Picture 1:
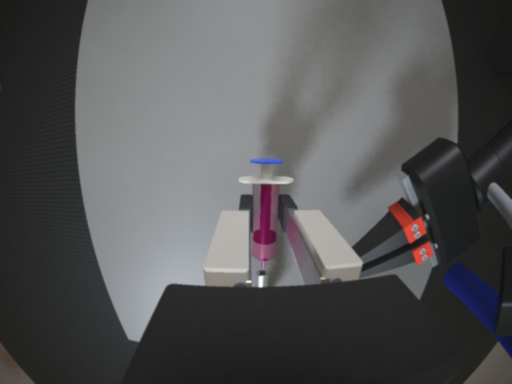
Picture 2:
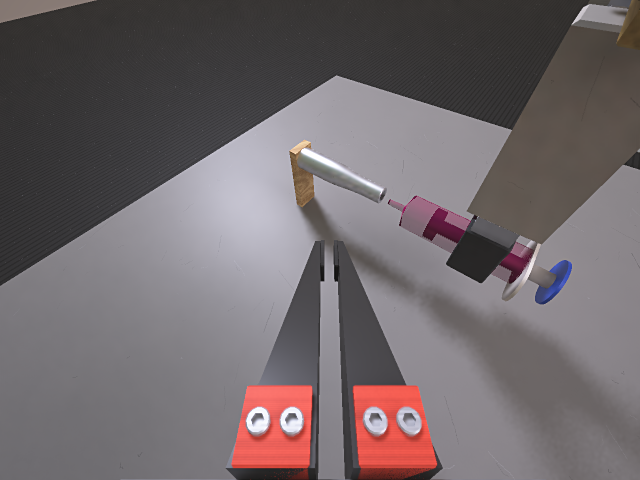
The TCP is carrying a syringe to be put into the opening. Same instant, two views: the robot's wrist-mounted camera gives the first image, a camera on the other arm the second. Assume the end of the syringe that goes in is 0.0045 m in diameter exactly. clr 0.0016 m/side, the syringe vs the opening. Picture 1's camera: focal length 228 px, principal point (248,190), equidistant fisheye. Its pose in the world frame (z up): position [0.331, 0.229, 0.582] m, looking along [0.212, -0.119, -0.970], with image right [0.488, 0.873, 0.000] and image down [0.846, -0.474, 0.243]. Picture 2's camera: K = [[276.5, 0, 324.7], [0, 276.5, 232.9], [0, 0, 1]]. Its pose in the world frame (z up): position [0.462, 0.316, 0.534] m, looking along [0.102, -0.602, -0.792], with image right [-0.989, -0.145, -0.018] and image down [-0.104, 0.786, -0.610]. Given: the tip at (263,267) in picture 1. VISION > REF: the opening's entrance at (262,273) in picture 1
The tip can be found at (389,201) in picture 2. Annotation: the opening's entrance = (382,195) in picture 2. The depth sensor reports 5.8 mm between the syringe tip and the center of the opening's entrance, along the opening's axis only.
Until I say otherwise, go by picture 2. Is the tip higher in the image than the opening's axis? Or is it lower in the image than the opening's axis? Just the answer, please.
lower

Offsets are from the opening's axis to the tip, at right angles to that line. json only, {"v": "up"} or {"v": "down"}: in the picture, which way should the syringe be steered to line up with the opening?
{"v": "up"}
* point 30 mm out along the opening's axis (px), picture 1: (263,245)
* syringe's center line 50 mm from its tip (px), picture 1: (265,217)
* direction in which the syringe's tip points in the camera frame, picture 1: [0.00, 0.97, 0.24]
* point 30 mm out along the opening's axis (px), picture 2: (424,216)
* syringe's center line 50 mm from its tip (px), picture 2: (463,238)
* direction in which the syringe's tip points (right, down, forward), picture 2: [-0.79, -0.48, 0.38]
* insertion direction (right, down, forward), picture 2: [-0.79, -0.47, 0.38]
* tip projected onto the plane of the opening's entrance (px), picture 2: (381,197)
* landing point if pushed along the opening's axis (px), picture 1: (263,272)
